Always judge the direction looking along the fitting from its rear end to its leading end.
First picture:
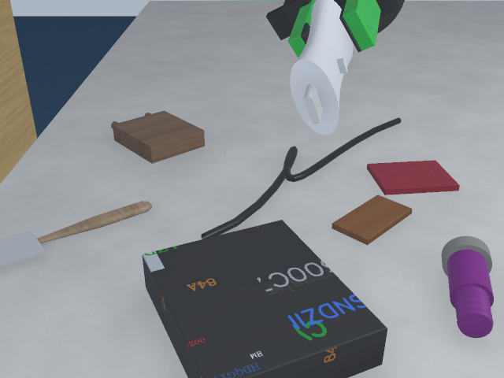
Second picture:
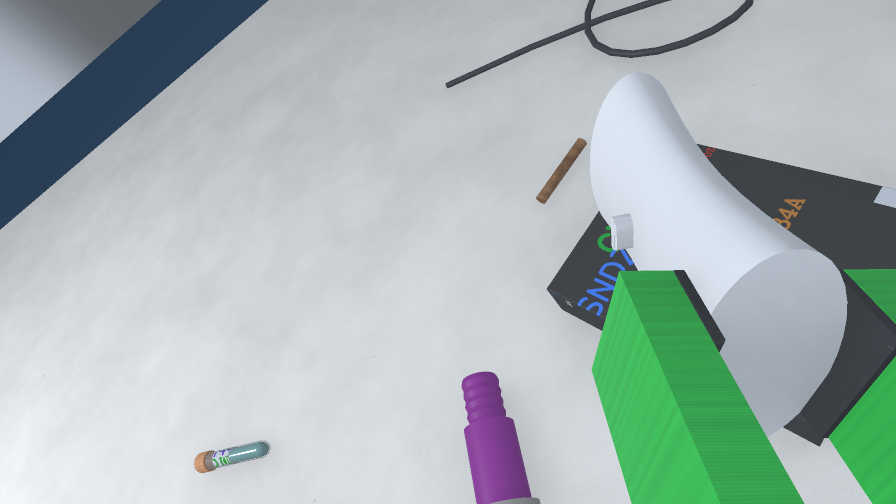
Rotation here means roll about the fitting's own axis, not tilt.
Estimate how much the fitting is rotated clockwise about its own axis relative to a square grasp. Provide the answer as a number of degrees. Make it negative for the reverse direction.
-13
